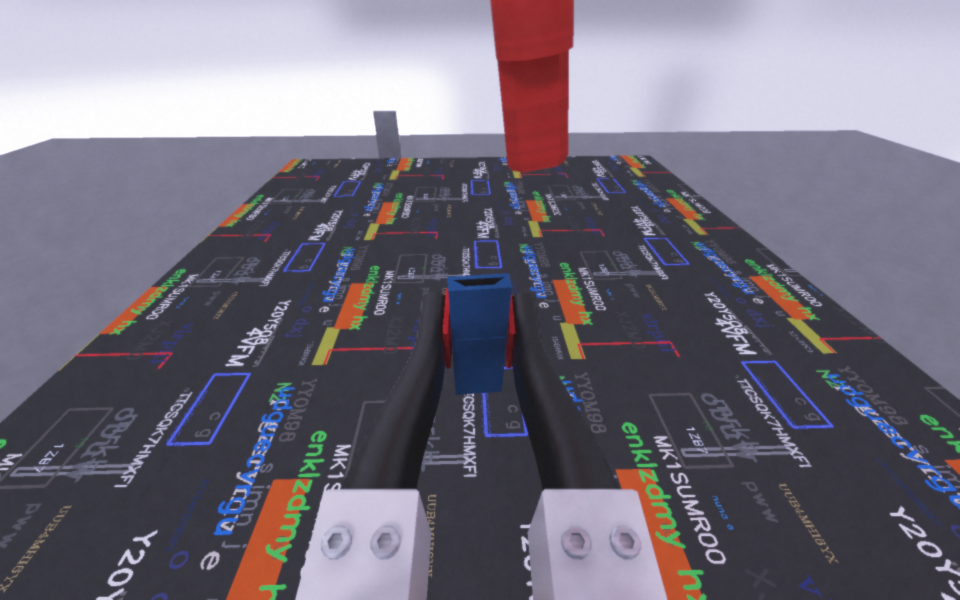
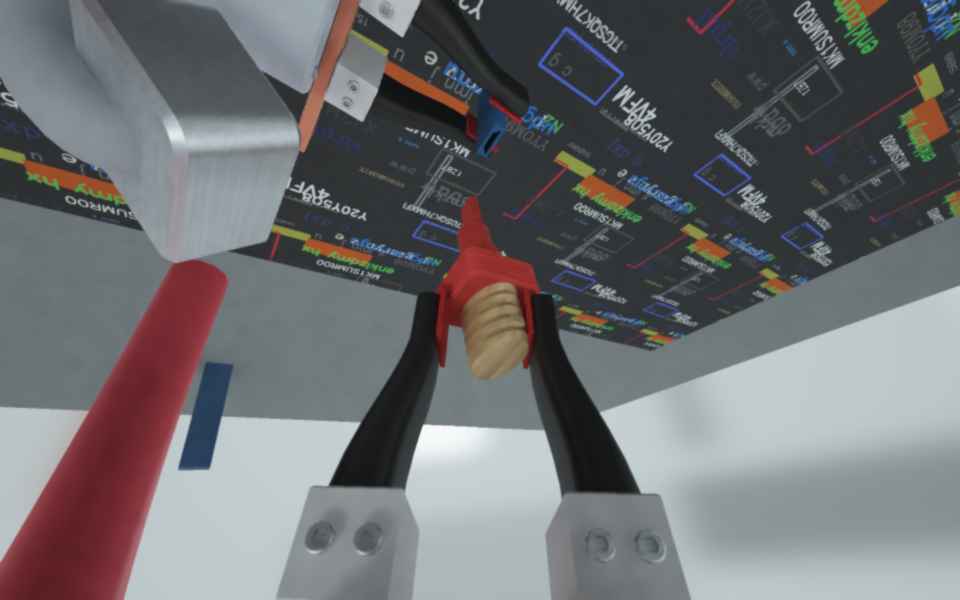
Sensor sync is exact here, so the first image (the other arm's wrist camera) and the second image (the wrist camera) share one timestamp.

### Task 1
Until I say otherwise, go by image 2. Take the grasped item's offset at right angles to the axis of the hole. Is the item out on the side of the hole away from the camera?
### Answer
Yes

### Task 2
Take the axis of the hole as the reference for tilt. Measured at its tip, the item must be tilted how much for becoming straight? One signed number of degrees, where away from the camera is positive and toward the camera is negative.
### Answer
-4.3°

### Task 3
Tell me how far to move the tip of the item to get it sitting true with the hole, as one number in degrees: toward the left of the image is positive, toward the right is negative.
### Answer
-9.5°

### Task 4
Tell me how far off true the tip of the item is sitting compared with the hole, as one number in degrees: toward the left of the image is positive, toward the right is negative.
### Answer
9.5°

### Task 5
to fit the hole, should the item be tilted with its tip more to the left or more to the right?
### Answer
right

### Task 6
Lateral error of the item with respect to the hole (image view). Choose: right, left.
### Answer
Left

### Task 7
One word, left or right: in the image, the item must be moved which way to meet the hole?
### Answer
right

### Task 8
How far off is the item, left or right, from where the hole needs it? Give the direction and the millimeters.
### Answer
8.9 mm left
